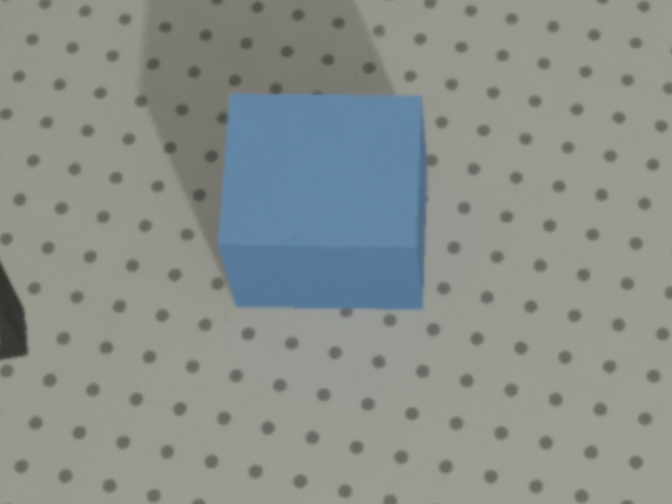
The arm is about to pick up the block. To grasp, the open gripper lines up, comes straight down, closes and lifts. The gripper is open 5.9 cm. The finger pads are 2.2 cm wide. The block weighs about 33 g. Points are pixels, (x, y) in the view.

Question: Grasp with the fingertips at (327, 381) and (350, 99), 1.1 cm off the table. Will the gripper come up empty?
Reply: No.
